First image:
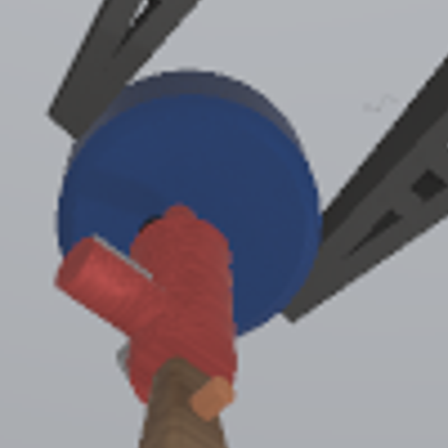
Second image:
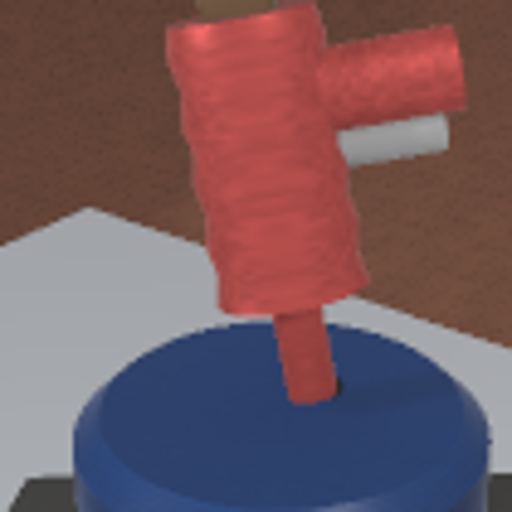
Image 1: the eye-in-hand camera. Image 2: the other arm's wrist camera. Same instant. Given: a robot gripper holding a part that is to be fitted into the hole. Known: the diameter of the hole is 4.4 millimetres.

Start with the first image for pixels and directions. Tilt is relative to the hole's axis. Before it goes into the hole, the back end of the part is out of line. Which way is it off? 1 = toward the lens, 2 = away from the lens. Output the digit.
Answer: 2
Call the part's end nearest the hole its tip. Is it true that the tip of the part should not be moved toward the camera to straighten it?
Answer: Yes
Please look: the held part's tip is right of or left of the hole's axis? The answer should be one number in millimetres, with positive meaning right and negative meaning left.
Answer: 2.7
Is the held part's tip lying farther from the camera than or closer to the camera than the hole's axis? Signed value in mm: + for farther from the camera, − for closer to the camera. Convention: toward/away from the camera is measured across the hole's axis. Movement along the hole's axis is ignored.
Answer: -2.4
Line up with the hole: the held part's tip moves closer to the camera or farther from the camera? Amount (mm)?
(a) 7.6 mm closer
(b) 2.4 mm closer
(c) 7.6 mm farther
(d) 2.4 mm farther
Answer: d
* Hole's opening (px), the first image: (156, 232)
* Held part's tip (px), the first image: (178, 217)
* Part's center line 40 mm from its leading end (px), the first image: (183, 442)
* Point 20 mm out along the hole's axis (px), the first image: (156, 291)
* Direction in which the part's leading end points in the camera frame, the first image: [-0.01, -0.61, 0.79]
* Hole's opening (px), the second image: (317, 386)
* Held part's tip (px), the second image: (313, 394)
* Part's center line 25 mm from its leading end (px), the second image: (253, 81)
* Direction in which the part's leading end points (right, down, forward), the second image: [0.18, 0.95, 0.26]
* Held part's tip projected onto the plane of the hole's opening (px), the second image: (313, 409)
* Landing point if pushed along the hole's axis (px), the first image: (178, 214)
